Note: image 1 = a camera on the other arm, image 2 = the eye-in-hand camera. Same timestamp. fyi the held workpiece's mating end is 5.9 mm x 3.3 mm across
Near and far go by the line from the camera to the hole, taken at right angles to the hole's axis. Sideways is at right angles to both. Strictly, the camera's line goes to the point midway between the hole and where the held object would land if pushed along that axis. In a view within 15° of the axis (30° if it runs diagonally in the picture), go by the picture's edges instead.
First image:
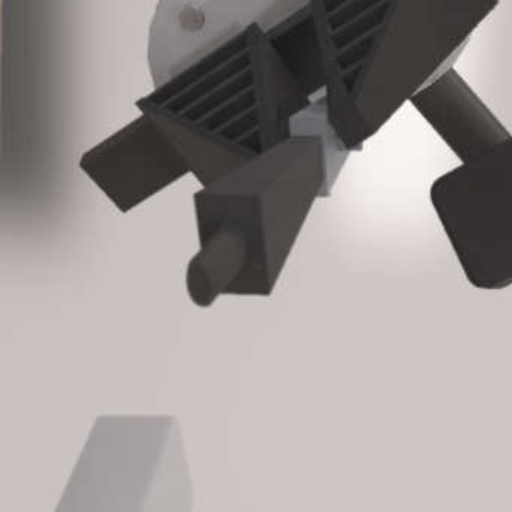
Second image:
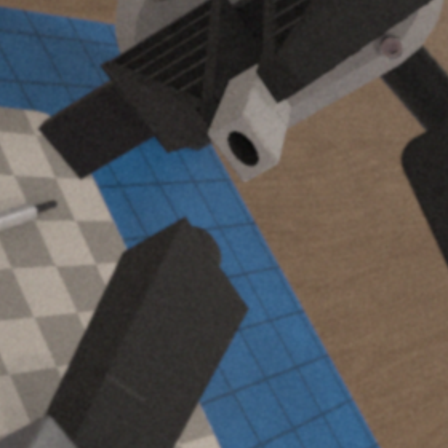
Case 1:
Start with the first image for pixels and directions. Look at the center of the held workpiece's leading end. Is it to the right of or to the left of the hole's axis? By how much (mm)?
1 mm left
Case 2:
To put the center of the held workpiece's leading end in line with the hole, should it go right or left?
right
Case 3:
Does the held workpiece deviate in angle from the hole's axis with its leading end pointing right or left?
left
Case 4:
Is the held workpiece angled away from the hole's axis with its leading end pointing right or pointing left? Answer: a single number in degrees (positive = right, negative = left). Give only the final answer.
-9
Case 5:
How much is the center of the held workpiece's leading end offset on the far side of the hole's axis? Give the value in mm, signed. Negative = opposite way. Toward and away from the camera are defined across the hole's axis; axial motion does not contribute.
+1
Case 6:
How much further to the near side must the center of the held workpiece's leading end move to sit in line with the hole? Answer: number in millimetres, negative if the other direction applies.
+1
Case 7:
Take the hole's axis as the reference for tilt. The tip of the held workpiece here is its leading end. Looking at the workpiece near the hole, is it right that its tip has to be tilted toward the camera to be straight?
No
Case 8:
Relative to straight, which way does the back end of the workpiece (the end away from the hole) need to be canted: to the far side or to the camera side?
Camera side
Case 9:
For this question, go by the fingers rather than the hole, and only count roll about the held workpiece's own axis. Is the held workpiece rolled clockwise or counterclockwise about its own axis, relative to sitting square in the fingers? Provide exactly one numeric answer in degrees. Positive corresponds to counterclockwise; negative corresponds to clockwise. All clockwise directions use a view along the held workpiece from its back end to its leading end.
+30
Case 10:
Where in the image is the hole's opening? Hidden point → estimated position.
x=148, y=457
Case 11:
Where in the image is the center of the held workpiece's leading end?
x=198, y=285
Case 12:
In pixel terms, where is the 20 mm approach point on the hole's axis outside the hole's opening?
x=194, y=328
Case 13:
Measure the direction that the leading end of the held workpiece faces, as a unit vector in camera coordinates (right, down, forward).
[-0.11, 0.50, -0.86]
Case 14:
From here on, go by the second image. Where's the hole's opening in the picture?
x=243, y=149
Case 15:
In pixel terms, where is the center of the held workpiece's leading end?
x=205, y=244
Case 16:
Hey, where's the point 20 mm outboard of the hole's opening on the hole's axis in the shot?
x=224, y=208
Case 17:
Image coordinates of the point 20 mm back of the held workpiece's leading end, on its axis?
x=175, y=303
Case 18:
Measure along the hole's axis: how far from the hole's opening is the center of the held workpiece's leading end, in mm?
29 mm
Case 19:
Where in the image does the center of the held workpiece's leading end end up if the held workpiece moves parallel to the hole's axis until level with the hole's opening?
x=236, y=152
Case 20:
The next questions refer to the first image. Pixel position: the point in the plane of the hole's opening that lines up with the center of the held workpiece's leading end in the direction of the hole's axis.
x=133, y=457
